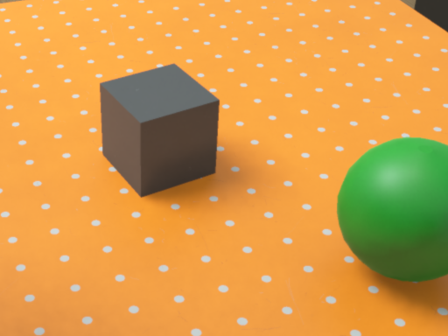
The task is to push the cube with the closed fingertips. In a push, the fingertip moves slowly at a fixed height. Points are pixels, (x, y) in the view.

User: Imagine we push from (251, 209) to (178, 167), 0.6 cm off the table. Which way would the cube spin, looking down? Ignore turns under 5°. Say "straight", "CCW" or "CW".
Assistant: straight
